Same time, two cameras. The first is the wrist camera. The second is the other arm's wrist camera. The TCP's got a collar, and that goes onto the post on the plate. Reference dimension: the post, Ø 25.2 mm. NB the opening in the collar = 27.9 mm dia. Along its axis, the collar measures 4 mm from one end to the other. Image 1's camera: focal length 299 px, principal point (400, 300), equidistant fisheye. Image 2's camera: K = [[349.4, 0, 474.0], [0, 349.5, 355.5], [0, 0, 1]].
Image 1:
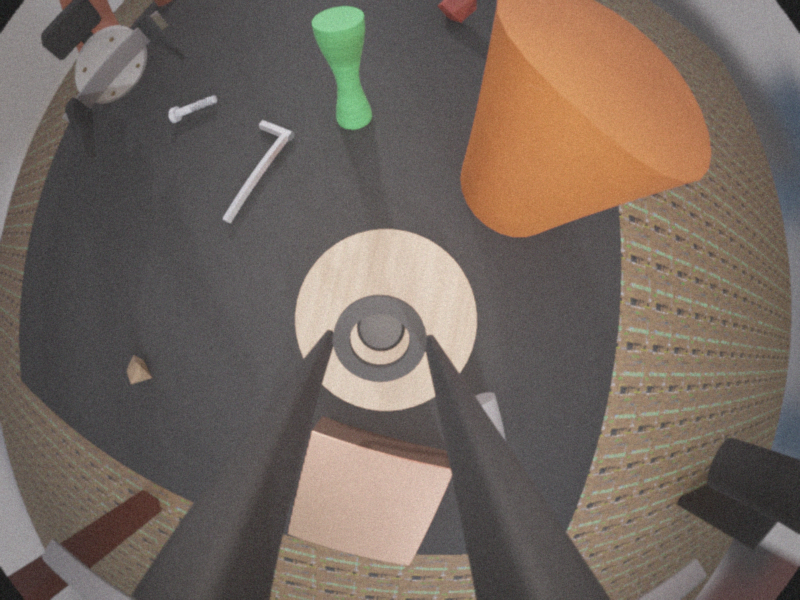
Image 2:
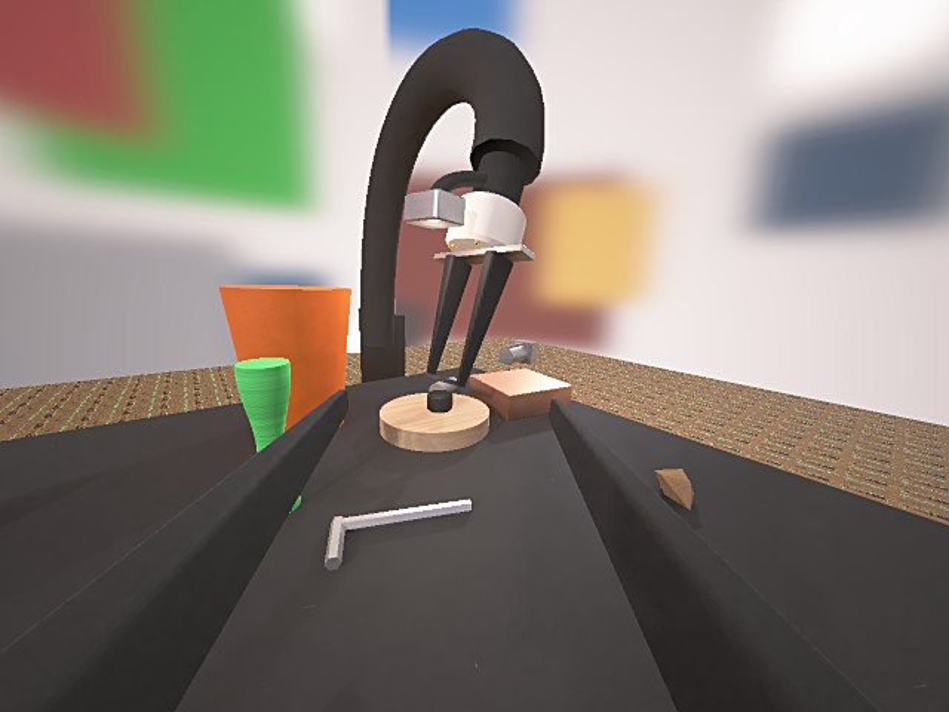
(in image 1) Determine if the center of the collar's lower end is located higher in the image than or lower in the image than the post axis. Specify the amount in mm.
5 mm lower
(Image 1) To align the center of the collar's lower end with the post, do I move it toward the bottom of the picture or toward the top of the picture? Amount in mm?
5 mm up
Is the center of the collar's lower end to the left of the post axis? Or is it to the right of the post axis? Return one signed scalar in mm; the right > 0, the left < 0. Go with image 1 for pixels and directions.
0
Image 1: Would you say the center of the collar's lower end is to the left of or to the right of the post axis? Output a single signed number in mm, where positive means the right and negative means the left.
0
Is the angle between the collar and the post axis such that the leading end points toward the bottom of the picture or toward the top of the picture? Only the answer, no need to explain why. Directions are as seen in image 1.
up
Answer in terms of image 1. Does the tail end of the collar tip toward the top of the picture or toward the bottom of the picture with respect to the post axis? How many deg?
21 degrees down
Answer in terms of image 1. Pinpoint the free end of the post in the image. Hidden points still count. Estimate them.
(380, 327)
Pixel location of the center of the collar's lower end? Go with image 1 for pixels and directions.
(379, 338)
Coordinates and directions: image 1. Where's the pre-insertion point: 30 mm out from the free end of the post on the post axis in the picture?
(378, 329)
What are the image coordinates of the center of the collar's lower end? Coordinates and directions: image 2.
(443, 382)
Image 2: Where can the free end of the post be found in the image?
(439, 393)
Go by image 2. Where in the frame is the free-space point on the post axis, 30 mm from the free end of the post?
(440, 363)
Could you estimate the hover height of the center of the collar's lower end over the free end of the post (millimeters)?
10
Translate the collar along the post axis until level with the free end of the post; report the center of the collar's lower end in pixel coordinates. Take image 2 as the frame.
(443, 392)
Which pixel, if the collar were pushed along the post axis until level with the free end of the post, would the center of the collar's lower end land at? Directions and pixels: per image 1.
(380, 337)
